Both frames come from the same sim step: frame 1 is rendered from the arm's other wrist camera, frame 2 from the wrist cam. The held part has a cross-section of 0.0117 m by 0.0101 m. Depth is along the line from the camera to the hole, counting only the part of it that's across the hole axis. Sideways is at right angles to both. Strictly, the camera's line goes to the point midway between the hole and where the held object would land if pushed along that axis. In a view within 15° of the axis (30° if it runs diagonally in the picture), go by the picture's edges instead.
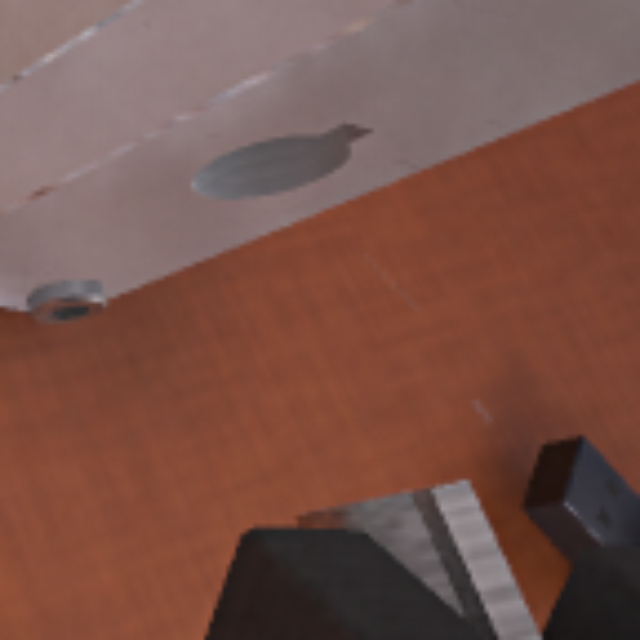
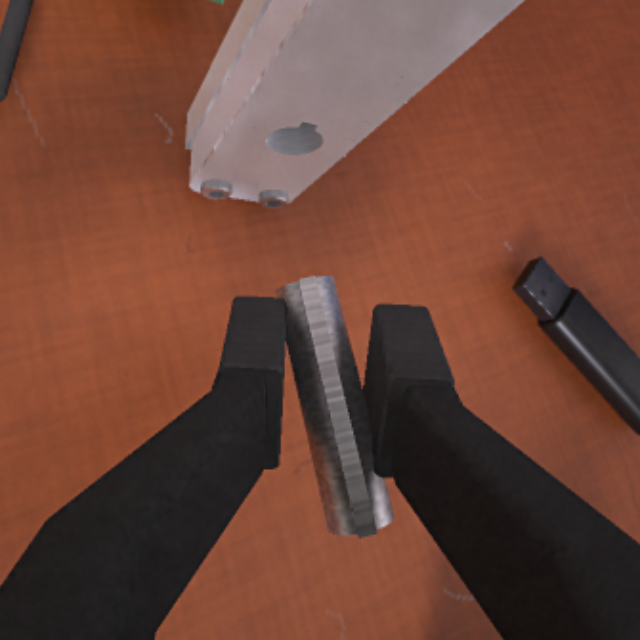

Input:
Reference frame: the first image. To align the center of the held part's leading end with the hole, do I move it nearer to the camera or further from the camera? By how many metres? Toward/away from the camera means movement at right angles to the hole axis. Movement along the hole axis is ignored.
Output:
Nearer, 0.001 m
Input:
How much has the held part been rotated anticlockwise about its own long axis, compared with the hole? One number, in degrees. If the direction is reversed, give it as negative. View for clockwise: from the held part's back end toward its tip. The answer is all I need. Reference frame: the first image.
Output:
23
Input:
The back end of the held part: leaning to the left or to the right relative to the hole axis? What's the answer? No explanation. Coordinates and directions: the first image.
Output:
Right
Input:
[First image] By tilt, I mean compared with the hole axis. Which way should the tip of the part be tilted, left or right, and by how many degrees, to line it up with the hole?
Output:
Right, 7 degrees
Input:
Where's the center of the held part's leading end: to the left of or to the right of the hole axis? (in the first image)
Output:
Right
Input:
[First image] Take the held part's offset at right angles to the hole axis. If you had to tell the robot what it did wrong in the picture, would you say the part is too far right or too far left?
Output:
I'd say it's too far right.
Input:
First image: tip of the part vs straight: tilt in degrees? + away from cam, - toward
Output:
-12°
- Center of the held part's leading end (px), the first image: (375, 498)
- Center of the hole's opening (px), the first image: (269, 168)
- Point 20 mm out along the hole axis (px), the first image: (337, 410)
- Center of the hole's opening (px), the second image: (294, 141)
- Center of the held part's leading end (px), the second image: (304, 283)
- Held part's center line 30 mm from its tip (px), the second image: (350, 478)
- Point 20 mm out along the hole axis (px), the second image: (295, 246)
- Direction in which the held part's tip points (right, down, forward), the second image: [-0.21, -0.94, 0.28]
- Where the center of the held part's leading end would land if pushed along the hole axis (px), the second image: (302, 143)
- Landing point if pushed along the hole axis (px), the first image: (283, 172)
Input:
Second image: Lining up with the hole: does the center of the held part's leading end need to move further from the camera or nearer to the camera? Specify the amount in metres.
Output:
Nearer, 0.001 m
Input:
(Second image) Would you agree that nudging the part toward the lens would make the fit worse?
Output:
No
